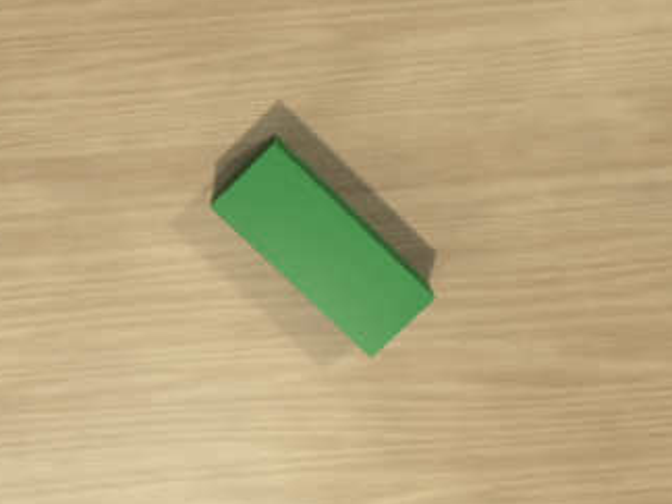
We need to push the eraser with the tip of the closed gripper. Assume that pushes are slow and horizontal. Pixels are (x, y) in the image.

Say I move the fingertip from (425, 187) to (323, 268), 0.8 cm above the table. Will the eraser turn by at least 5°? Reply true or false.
true
